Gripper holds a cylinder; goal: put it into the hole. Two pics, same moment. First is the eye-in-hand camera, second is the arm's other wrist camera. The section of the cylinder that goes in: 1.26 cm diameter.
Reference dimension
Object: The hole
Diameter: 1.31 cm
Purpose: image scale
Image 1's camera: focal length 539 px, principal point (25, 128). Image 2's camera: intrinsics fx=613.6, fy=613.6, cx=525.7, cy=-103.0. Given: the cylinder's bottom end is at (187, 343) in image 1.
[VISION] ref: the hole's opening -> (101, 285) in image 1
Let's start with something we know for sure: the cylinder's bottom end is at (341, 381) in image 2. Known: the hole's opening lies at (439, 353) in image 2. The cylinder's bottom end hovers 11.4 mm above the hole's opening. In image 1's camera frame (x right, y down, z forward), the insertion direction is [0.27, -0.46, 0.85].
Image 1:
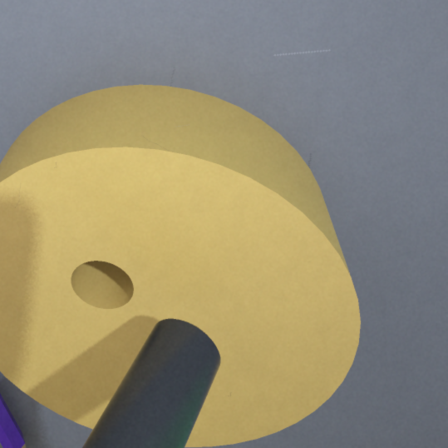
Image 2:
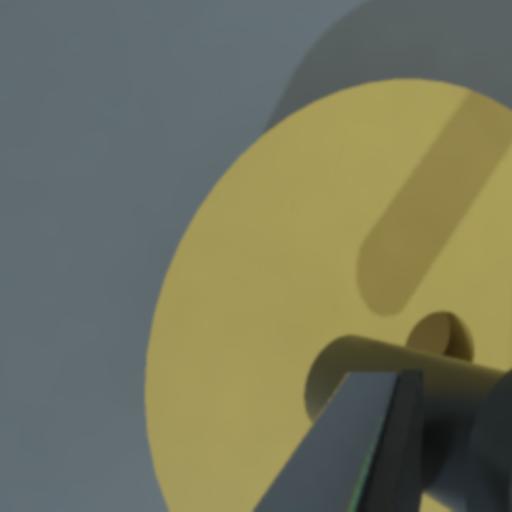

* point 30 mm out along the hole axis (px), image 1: (73, 416)
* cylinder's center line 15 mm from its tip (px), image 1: (154, 407)
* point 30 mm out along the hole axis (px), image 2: (471, 390)
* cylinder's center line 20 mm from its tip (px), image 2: (394, 403)
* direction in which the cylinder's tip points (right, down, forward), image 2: [-0.57, 0.41, 0.71]
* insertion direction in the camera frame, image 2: [-0.27, 0.46, 0.85]
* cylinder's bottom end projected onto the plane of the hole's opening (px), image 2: (340, 368)
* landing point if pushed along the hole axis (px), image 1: (188, 297)
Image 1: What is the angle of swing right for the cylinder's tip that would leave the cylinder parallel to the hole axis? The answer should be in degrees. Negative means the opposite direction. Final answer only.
-19
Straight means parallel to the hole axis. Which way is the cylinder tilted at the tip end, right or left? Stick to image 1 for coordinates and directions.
Right
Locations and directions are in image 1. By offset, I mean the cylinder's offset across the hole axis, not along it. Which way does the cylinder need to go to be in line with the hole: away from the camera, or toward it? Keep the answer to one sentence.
It needs to go away from the camera.
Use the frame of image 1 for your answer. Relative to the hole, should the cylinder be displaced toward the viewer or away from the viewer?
Away from the viewer
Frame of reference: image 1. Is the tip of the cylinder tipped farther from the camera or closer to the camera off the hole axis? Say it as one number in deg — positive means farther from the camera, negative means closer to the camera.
-1
